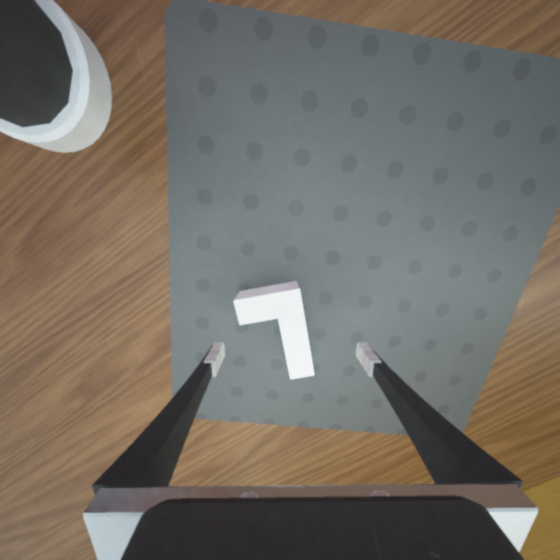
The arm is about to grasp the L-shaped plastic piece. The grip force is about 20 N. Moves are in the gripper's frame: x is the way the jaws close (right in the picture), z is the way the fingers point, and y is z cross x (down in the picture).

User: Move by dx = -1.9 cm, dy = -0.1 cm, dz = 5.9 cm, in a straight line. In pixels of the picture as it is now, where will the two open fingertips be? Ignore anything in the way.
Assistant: (220, 314) and (314, 314)

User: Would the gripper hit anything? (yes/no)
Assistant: yes
